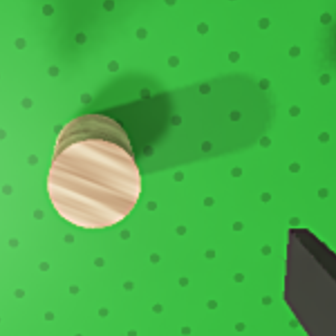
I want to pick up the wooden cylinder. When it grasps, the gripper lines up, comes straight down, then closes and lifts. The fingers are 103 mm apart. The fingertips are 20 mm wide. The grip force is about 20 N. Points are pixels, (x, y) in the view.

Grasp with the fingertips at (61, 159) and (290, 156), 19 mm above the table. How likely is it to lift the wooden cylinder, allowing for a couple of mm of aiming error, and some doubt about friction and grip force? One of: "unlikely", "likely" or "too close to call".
unlikely
